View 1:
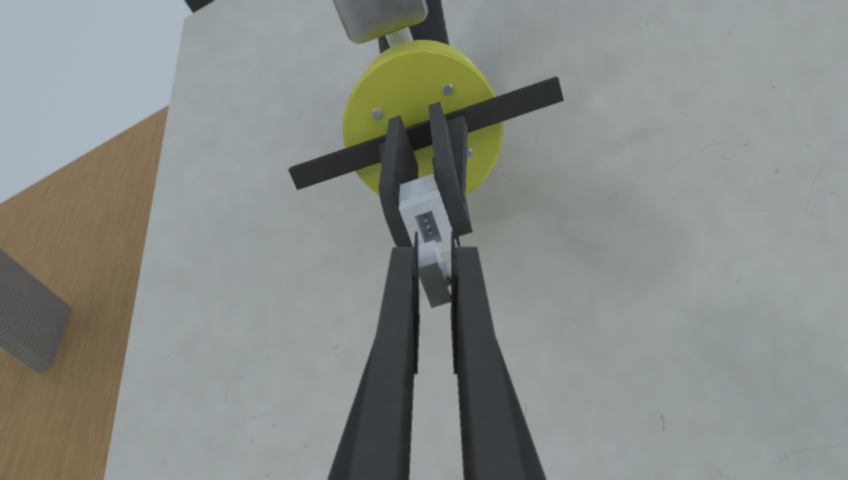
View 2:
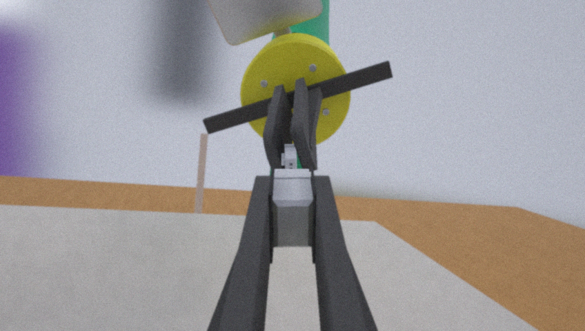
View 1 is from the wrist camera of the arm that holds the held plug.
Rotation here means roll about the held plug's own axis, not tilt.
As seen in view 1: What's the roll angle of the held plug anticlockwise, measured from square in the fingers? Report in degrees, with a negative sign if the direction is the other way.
18
